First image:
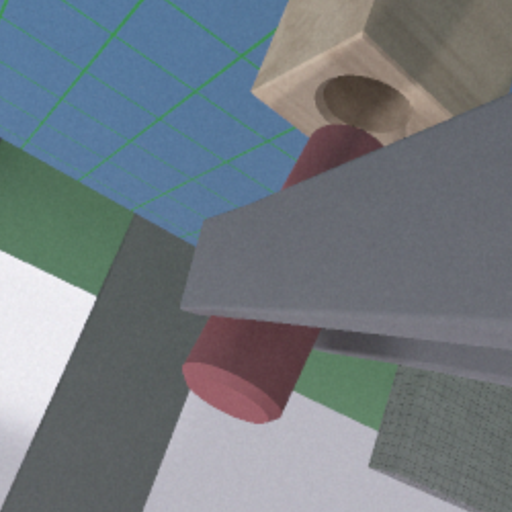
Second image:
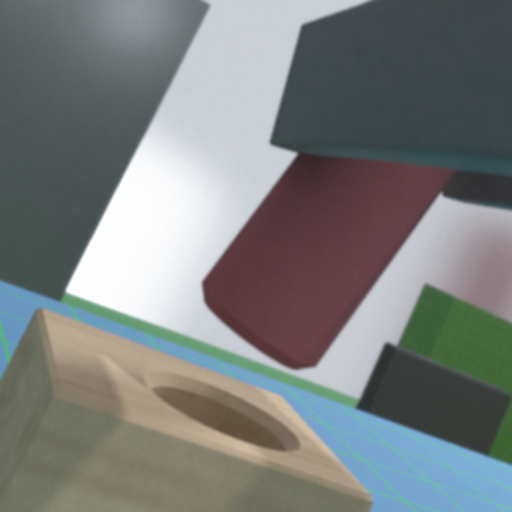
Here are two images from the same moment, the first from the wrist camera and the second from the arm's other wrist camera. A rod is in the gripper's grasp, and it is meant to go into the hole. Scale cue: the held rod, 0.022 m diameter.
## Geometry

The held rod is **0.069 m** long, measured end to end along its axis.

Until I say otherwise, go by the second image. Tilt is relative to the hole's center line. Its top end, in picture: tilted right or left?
right
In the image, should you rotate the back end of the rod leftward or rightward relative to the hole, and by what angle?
Leftward, 11°
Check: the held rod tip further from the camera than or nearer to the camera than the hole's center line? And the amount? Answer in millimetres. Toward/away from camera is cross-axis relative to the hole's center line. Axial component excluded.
0 mm
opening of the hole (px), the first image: [364, 110]
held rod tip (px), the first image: [352, 153]
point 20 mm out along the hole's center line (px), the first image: [340, 179]
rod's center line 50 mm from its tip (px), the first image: [267, 321]
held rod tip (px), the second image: [251, 334]
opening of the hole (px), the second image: [222, 409]
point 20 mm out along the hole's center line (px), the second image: [280, 287]
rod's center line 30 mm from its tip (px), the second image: [366, 176]
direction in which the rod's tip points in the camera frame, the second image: [-0.59, 0.80, -0.13]
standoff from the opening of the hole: 12 mm
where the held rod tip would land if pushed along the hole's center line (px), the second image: [216, 407]
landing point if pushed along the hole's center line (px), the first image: [366, 113]
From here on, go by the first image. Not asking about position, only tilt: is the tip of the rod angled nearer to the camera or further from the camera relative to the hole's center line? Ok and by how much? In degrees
further, 10°
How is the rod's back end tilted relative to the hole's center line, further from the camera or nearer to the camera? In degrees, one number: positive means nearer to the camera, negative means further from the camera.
10
